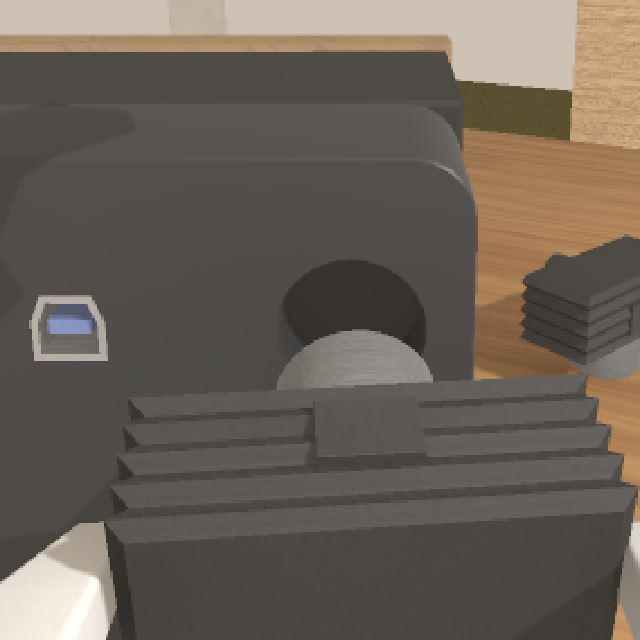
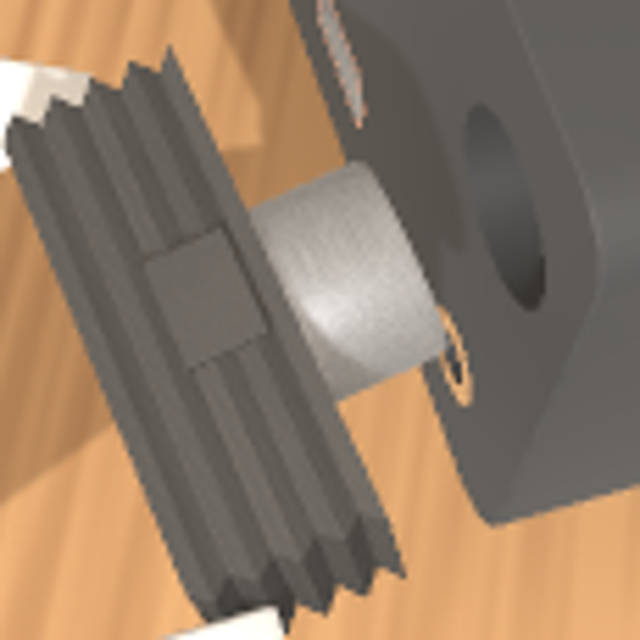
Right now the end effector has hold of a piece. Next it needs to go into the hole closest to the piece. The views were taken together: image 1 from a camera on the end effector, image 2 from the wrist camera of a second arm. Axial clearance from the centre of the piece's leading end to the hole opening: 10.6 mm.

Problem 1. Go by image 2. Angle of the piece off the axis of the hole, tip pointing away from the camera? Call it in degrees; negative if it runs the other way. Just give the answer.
-8
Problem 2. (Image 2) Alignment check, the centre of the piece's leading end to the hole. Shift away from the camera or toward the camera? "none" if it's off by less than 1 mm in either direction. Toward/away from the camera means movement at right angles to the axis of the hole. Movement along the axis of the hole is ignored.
Toward
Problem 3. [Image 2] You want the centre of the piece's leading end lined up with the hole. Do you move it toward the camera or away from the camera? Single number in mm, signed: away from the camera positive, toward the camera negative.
-3
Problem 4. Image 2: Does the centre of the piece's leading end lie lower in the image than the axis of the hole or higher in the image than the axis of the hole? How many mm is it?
2 mm lower
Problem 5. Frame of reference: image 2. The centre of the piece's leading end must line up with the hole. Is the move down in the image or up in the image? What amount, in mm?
2 mm up
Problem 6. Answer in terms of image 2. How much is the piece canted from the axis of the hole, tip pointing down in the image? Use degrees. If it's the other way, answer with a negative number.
-10
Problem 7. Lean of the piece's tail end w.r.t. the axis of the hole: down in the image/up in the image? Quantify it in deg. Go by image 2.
10° down
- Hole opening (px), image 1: (351, 330)
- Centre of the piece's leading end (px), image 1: (354, 391)
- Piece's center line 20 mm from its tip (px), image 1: (366, 504)
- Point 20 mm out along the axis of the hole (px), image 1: (345, 400)
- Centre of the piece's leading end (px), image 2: (404, 253)
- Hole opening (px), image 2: (503, 206)
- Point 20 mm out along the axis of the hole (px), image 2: (319, 254)
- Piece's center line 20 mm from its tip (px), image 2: (229, 334)
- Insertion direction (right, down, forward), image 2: [0.96, -0.21, 0.18]
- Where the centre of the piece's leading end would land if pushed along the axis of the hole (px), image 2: (500, 229)
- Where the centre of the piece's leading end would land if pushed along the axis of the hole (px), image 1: (356, 355)
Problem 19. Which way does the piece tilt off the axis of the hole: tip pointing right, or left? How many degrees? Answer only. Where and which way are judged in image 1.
7° left
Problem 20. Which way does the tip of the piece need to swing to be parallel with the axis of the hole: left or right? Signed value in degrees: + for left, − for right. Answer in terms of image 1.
-7
